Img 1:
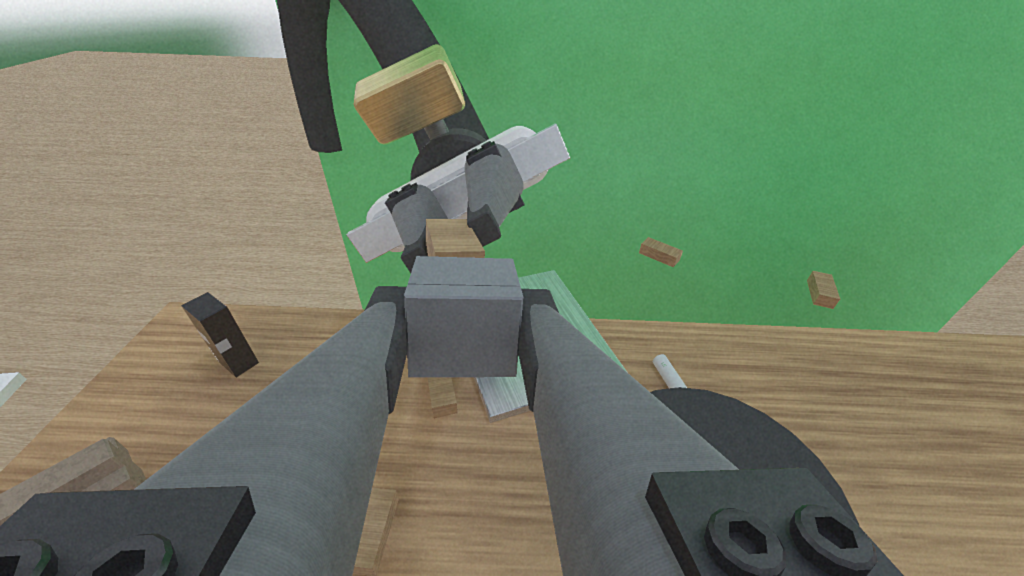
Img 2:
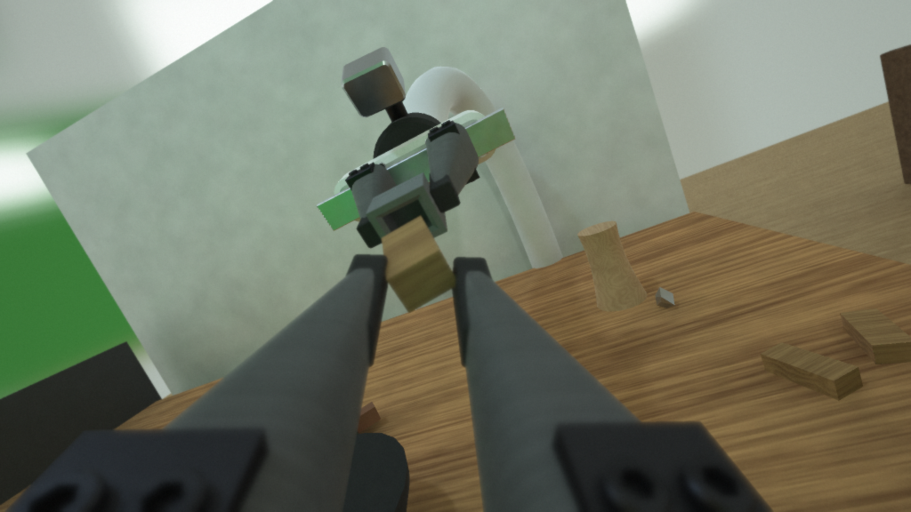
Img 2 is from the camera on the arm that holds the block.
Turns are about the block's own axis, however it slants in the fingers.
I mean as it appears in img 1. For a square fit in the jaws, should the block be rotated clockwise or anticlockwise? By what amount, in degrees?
anticlockwise, 31°
